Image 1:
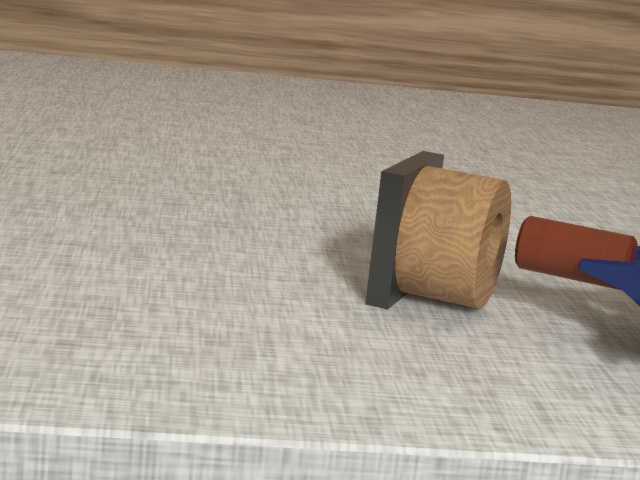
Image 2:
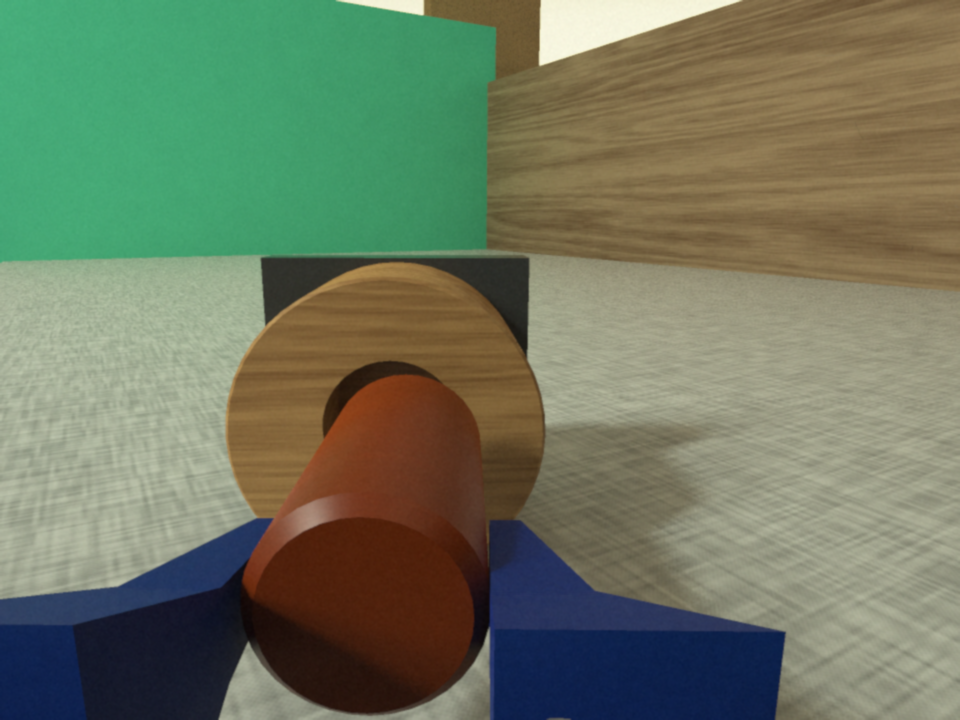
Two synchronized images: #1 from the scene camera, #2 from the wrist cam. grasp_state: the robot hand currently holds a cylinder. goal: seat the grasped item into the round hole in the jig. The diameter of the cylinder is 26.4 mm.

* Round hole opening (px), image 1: x=494, y=240
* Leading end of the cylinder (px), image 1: x=521, y=241
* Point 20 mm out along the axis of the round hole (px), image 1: x=534, y=248
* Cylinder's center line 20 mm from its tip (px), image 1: x=561, y=249
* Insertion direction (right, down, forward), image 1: [-0.92, -0.19, 0.33]
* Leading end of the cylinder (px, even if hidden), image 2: x=408, y=442
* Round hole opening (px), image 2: x=391, y=427
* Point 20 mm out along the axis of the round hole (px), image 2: x=383, y=464
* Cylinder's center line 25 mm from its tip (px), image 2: x=393, y=500
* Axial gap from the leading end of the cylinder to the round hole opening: 12.4 mm
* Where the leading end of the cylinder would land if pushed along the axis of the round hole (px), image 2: x=411, y=421
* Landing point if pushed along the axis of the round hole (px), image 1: x=497, y=236
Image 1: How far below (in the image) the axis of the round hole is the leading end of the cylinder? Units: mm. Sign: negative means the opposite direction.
-2.1
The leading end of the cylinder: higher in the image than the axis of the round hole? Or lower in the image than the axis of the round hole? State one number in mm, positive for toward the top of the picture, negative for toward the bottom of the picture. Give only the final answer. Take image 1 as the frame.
2.1
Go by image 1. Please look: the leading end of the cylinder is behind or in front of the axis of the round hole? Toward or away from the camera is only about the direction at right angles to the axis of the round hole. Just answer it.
Behind
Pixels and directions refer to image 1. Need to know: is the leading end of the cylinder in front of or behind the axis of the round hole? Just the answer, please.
Behind
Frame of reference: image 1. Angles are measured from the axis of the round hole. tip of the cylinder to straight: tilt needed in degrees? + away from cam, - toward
-2°
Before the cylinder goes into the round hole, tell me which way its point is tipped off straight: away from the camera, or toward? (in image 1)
Away
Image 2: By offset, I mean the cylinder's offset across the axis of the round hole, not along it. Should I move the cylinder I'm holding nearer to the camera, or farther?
I should move it farther.
